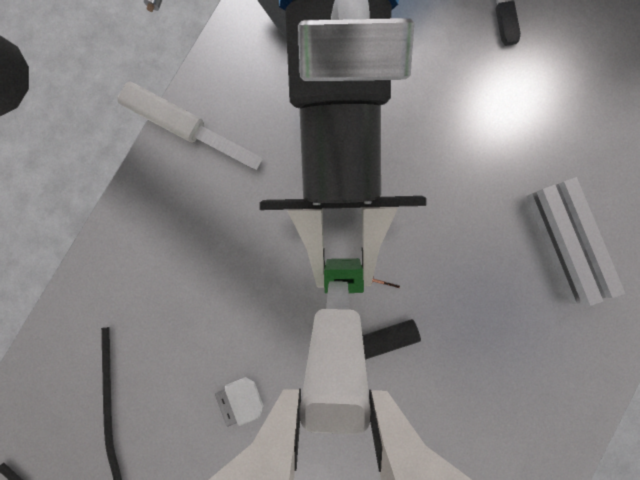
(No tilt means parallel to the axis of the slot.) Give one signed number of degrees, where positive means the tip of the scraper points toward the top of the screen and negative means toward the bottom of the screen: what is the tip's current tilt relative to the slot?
6
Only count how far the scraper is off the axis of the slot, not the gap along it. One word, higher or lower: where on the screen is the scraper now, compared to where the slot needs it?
higher
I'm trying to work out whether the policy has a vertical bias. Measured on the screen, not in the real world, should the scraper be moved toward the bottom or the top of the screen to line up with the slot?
Bottom
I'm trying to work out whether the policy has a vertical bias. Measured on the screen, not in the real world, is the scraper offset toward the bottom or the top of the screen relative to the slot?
Top
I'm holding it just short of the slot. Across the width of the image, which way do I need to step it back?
To the right.
